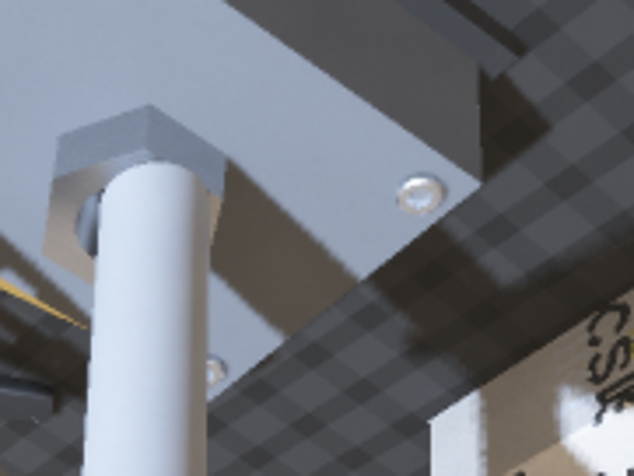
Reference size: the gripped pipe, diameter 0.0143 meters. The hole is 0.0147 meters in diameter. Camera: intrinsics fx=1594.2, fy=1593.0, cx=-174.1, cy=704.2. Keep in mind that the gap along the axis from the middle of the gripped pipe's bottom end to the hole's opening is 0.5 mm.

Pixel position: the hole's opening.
[129, 227]
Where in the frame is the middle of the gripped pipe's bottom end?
[154, 206]
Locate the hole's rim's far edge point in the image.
[124, 269]
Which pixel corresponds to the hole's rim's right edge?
[183, 231]
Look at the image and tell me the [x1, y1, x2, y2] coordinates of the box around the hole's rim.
[75, 183, 184, 269]
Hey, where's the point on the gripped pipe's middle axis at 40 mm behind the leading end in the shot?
[145, 434]
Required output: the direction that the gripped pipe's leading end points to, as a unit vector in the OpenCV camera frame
[0.13, -0.85, 0.52]
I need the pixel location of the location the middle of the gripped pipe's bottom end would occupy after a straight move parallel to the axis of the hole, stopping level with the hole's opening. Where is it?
[155, 203]
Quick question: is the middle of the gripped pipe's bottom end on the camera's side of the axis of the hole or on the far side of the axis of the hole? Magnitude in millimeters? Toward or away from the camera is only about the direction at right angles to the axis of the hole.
camera's side, 4 mm
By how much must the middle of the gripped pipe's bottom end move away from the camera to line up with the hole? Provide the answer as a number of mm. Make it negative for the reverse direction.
4
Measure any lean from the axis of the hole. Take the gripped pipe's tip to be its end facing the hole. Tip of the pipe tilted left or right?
Left
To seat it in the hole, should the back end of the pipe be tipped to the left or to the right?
left
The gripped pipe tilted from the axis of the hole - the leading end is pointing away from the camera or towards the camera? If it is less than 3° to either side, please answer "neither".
neither
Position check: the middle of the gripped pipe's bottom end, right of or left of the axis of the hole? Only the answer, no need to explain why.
right
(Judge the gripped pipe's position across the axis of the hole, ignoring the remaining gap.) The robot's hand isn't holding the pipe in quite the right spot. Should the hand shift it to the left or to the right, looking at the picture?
It should shift it to the left.
